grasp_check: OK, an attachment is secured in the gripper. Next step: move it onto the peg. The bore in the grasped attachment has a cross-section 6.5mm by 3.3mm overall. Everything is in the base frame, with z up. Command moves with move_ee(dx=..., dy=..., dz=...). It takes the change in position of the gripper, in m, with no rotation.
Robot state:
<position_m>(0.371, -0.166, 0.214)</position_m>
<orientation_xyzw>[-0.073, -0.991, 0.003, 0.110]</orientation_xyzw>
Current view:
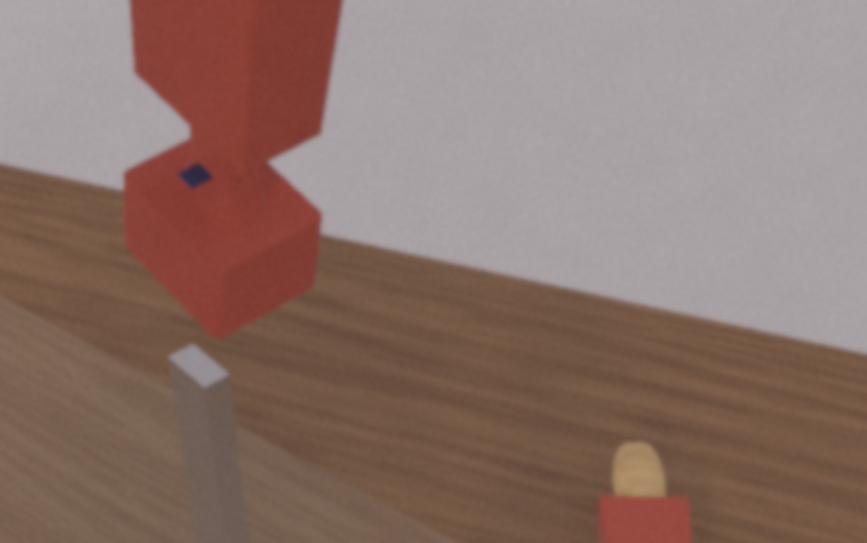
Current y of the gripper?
-0.166 m
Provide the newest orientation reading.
[-0.073, -0.991, 0.003, 0.110]
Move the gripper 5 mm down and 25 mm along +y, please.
move_ee(dx=0.000, dy=0.025, dz=-0.005)
